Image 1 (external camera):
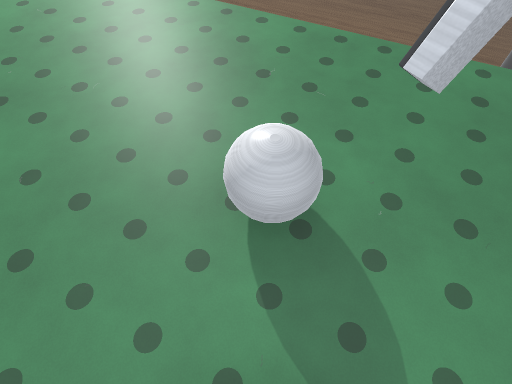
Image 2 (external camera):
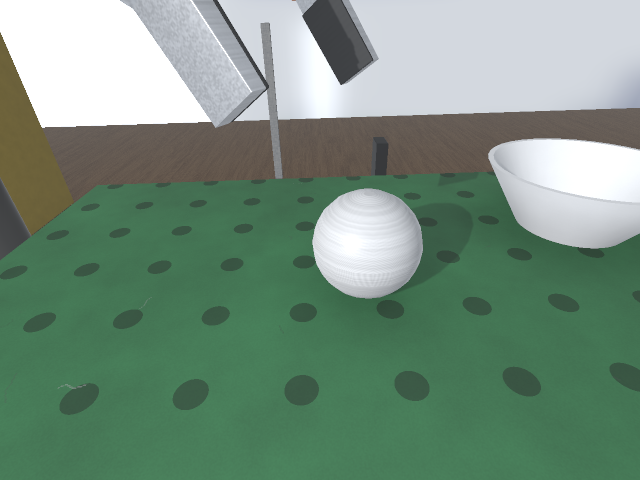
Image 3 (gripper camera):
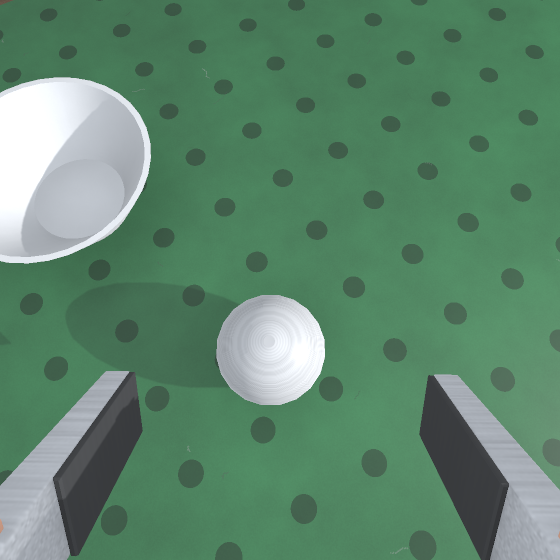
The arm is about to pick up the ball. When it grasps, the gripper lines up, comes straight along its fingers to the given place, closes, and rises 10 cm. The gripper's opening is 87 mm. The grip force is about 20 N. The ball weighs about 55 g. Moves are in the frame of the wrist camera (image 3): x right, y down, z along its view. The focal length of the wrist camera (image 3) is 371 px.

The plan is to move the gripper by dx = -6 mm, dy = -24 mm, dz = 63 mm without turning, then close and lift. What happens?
It slips out of the fingers as they lift.
